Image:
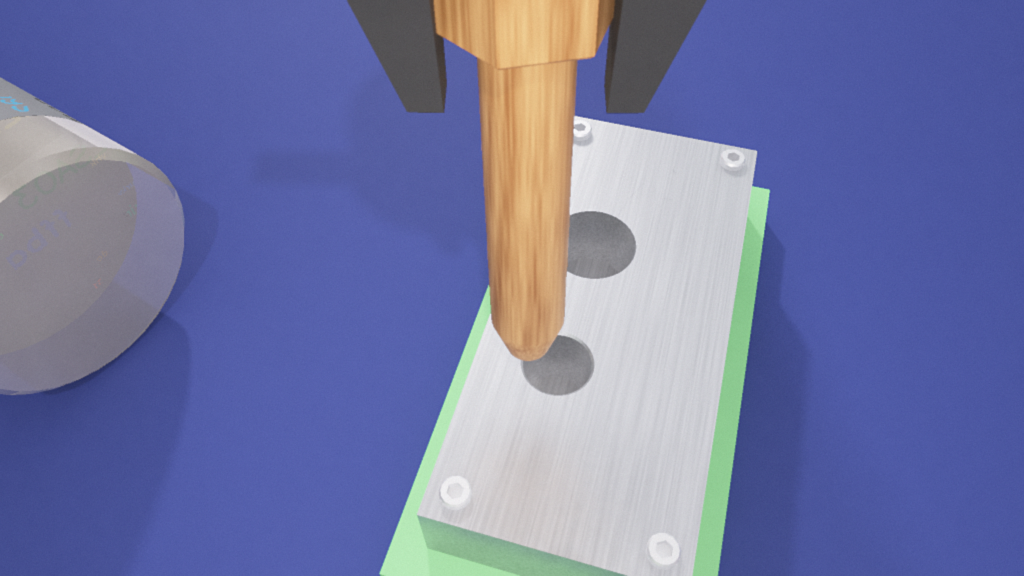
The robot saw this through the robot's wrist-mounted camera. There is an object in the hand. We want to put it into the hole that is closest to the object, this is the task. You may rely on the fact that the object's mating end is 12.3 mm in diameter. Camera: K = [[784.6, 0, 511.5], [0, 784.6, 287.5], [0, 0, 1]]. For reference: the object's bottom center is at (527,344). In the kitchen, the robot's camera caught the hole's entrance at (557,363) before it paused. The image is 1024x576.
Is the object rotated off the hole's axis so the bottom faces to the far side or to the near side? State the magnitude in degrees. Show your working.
If it were straight, the object would be seen about 31° from end-on
It's seen about 39° from end-on
Its top leans 39 - 31 = 8° to the far side, so its bottom points to the near side
Final answer: near side, 8 deg
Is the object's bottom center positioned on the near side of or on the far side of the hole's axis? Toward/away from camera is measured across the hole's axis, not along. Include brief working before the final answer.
Bottom at (527,344), hole at (557,363)
Gap along the axis ≈ 20.6 mm
Pushed straight in, it lands at (527,399)
Its miss has a component of 37.9 px to the near side
Scale that way ≈ 4.45 px/mm
Offset = 37.9 / 4.45 = 8.5 mm
Final answer: near side
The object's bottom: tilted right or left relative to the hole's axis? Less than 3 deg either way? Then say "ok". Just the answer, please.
ok
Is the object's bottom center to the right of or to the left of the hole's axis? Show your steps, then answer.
Bottom at (527,344), hole at (557,363)
Gap along the axis ≈ 20.6 mm
Pushed straight in, it lands at (527,399)
Its miss has a component of 28.7 px left
Scale that way ≈ 5.04 px/mm
Offset = 28.7 / 5.04 = 5.7 mm
Final answer: left
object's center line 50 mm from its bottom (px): (527,97)
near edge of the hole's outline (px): (556,393)
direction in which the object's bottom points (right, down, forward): [0.02, 0.68, 0.73]
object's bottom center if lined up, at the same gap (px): (561,305)
